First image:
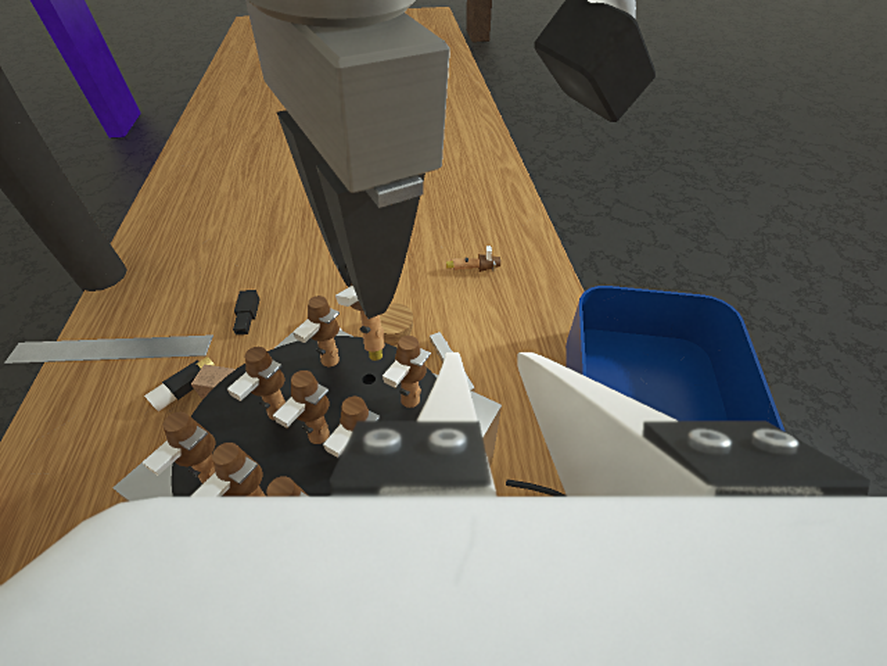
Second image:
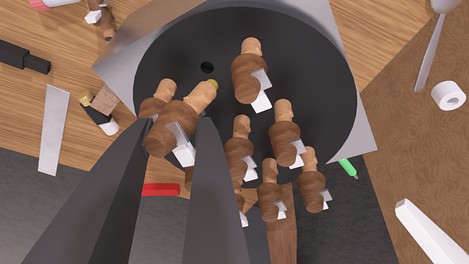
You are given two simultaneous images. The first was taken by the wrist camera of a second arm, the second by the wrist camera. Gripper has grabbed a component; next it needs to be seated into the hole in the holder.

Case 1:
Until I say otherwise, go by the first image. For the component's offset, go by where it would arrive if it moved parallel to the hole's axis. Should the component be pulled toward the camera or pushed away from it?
pushed
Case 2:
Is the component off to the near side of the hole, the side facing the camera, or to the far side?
near
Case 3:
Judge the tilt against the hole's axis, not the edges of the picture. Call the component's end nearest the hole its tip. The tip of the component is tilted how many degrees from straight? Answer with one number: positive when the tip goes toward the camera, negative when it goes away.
+16°
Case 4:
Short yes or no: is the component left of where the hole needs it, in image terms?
No
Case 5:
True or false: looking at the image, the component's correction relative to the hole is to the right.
False
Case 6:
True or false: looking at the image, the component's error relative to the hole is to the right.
True
